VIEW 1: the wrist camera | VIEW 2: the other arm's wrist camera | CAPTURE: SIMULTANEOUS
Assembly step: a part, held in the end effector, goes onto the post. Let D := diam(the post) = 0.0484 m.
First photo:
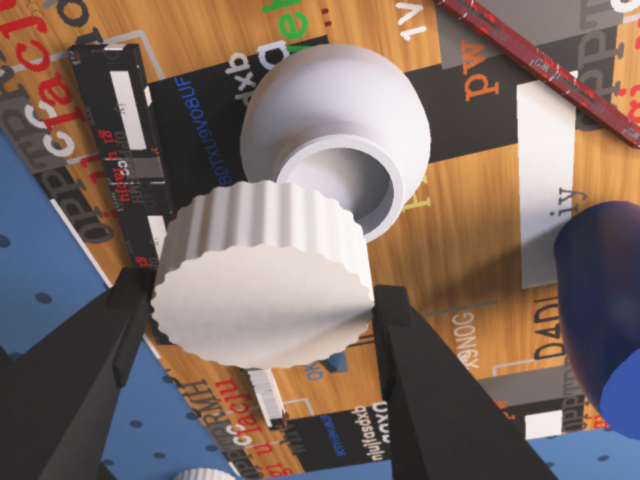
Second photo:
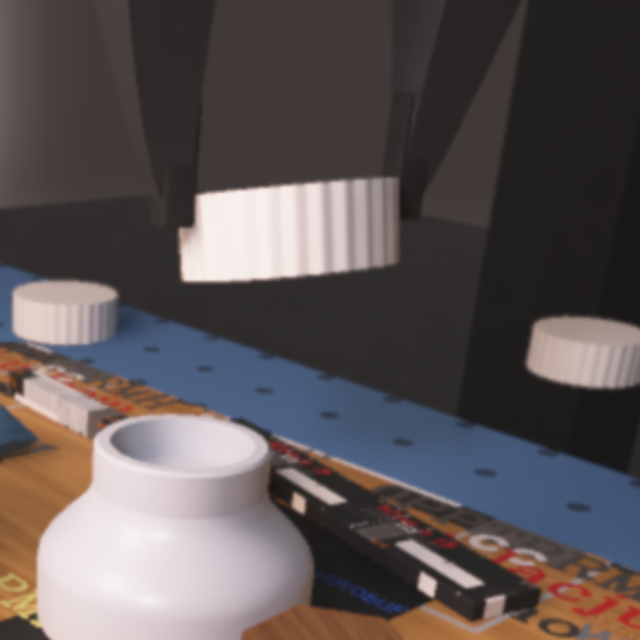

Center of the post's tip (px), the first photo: (338, 197)
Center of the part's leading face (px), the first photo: (266, 255)
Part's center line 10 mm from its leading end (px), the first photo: (265, 284)
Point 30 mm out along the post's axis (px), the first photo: (343, 247)
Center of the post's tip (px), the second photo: (182, 442)
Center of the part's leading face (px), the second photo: (289, 270)
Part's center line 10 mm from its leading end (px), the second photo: (287, 229)
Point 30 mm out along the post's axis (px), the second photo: (189, 333)
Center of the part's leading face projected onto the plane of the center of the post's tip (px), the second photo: (272, 445)
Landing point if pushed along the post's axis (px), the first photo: (276, 171)
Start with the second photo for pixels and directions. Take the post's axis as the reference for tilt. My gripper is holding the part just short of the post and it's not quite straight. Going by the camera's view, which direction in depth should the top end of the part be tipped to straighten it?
Toward the camera
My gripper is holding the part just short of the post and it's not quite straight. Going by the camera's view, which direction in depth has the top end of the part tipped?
Away from the camera
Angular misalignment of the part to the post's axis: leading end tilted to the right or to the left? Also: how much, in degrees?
7.8° right
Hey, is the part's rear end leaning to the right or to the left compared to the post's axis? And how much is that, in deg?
7.8° left
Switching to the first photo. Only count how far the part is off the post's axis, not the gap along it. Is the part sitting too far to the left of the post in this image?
Yes
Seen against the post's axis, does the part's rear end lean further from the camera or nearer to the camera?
Further
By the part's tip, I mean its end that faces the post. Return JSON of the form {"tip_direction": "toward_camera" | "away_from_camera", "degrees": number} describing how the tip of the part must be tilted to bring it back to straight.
{"tip_direction": "away_from_camera", "degrees": 11.6}
